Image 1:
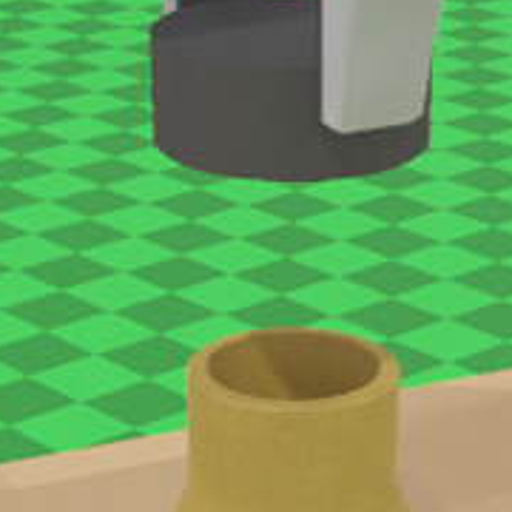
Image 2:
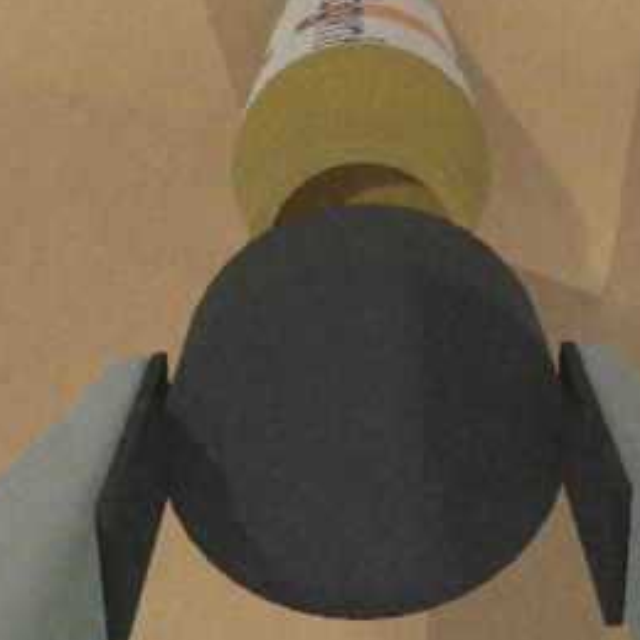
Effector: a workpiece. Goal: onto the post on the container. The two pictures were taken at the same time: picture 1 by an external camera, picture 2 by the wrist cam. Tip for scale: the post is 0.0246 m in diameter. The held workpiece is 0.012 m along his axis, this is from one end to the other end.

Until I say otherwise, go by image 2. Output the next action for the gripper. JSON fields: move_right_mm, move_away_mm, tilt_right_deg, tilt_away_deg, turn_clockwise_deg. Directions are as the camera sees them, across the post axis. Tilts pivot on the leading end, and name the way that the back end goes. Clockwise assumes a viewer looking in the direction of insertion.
{"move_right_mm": -0.2, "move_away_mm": 0.2, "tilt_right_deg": 0, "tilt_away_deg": 0, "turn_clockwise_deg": 0}
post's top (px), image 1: [293, 365]
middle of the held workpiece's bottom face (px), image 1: [291, 139]
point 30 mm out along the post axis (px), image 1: [294, 108]
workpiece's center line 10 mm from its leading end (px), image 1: [291, 48]
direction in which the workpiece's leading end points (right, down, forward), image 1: [-0.01, 0.88, 0.47]
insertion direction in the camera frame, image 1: [-0.01, 0.88, 0.47]
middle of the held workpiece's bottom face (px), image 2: [366, 370]
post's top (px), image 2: [363, 251]
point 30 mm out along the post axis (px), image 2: [364, 394]
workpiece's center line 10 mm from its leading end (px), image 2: [367, 435]
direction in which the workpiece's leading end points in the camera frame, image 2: [-0.07, -0.29, 0.95]
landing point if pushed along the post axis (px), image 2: [364, 249]
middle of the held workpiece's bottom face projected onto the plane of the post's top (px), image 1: [291, 365]
